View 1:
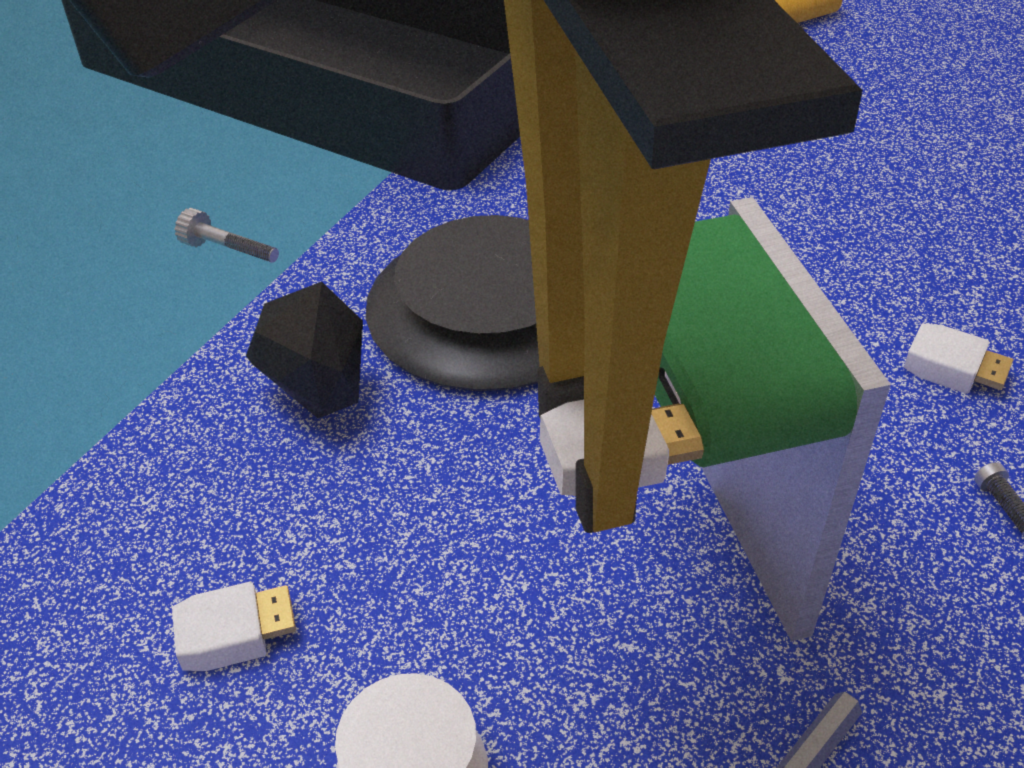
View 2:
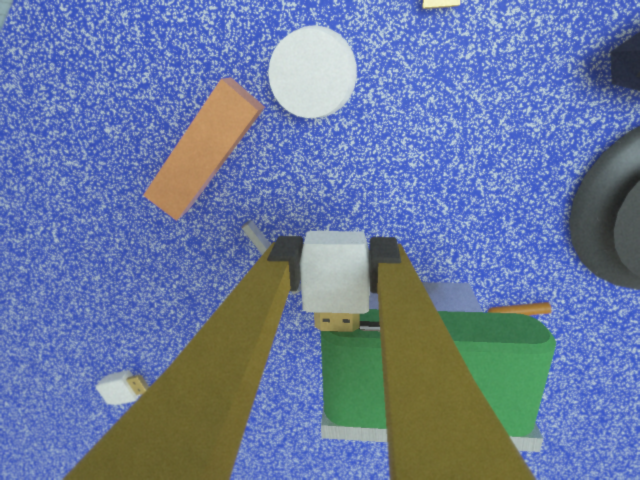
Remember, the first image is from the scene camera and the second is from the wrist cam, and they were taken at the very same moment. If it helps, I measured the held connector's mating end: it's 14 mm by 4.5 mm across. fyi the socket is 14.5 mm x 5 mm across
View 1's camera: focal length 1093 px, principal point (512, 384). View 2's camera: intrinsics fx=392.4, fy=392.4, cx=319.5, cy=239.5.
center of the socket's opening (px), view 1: (670, 390)

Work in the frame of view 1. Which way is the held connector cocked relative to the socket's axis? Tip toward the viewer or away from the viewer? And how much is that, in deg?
1° away
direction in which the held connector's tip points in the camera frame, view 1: [0.97, -0.17, 0.19]

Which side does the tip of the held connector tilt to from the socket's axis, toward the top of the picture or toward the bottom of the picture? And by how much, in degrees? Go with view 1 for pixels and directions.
1° down
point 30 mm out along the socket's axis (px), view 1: (540, 417)
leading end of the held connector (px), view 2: (336, 327)
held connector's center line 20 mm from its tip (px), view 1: (602, 444)
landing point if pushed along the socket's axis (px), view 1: (692, 427)
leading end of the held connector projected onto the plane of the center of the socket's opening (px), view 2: (336, 327)
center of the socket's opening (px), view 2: (378, 326)
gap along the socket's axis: 0.2 mm

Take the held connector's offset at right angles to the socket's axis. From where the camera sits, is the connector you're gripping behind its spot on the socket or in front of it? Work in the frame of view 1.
In front

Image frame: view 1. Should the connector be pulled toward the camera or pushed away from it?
pushed
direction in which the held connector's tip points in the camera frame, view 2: [0.04, 0.90, 0.44]
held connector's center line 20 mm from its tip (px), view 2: (335, 272)
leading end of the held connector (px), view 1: (691, 427)
